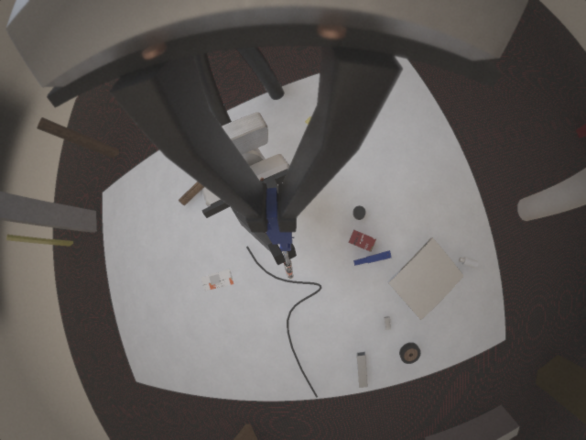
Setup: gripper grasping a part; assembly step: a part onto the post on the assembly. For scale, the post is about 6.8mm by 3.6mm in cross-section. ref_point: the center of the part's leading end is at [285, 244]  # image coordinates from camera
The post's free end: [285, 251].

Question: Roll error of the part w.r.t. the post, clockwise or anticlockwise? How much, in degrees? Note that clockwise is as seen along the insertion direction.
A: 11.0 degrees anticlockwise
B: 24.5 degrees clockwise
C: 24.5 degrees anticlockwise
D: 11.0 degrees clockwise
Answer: B
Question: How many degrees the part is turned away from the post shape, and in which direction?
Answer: 24.5° clockwise
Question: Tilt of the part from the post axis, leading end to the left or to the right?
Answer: right
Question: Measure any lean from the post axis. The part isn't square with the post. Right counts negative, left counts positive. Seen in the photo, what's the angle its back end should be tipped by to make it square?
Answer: -2.4°
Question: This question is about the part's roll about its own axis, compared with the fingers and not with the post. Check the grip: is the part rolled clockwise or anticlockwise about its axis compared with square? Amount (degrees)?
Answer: anticlockwise, 2.7 degrees
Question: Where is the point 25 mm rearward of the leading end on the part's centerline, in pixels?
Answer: [282, 235]
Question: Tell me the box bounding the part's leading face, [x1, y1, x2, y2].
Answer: [280, 237, 291, 251]
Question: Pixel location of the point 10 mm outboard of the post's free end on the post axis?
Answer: [284, 248]
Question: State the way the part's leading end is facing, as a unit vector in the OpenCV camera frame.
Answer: [0.06, 0.36, 0.93]
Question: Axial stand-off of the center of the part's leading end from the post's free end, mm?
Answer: Can't tell exactly from this far: about 2 to 23 mm. A closer look would settle it.
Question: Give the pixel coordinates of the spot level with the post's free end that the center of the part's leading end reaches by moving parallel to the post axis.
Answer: [286, 247]
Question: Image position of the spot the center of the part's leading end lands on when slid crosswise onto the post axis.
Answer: [284, 248]
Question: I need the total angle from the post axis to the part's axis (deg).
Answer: 2.6 degrees
